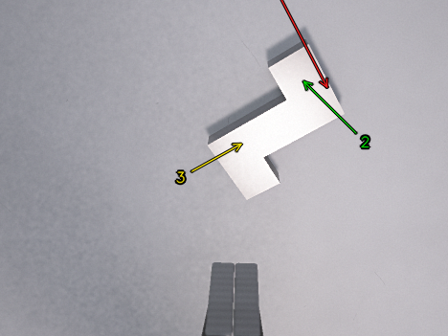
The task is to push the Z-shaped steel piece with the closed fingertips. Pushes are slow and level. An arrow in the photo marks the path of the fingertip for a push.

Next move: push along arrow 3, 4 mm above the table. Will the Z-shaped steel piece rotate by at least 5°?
No
